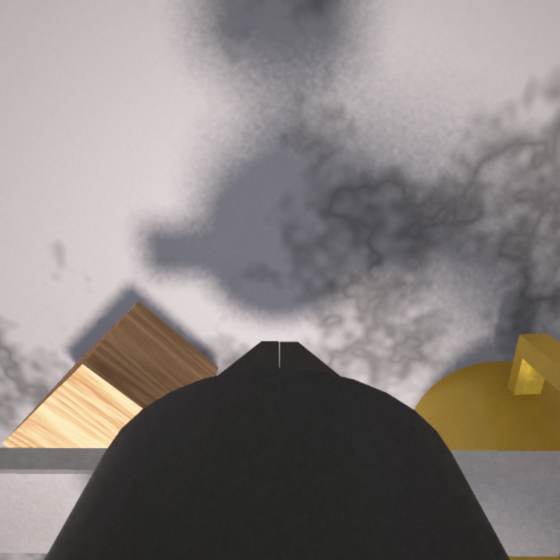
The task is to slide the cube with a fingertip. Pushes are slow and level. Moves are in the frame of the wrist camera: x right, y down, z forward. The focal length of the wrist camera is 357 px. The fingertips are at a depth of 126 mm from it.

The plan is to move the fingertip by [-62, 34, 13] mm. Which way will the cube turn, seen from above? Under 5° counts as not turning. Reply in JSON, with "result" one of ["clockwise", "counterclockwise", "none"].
{"result": "none"}

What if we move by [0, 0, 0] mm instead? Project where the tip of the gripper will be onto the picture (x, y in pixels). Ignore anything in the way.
[280, 349]

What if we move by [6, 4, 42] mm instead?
[291, 341]

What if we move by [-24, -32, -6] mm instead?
[208, 256]

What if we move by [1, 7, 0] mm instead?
[283, 368]
